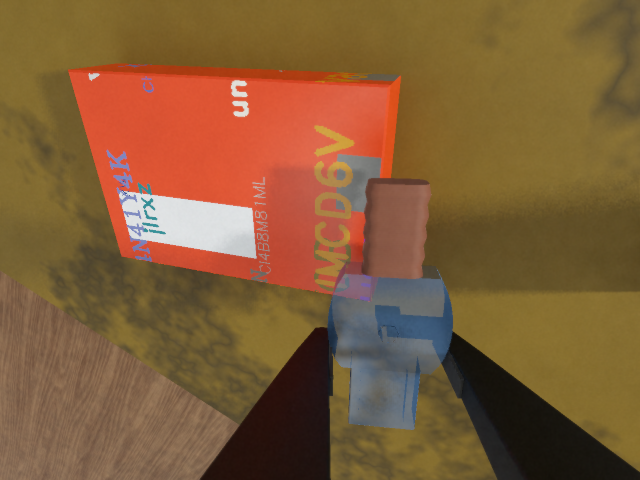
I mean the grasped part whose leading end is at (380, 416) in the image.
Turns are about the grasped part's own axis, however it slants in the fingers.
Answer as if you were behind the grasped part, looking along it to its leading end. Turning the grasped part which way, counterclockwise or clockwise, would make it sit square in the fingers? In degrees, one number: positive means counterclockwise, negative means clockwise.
+6

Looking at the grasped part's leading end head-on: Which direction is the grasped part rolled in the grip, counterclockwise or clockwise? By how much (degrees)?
counterclockwise, 6°
